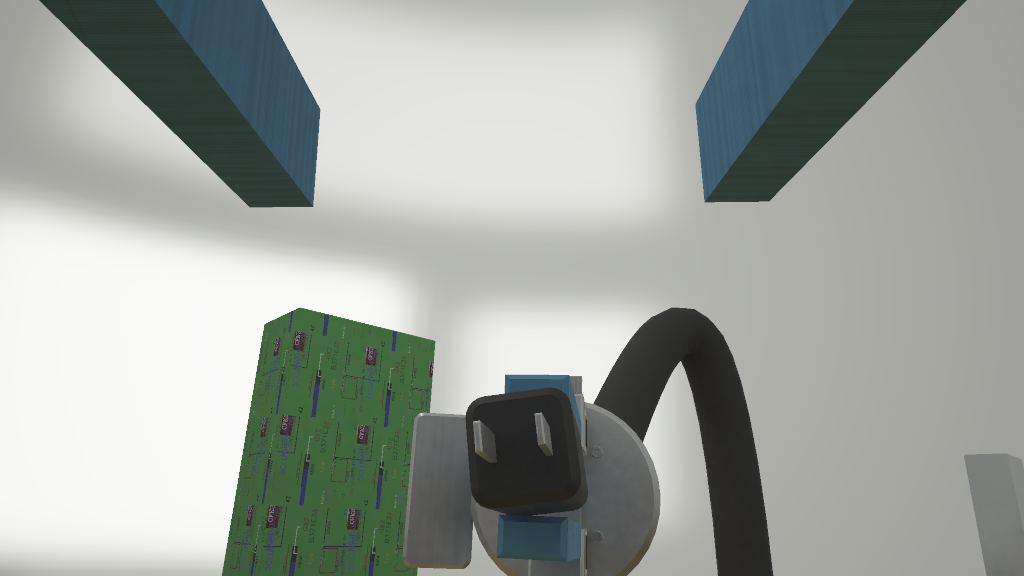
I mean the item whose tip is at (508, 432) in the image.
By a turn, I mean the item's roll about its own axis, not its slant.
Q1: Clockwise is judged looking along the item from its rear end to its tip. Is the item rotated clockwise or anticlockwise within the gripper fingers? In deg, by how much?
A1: clockwise, 8.3°
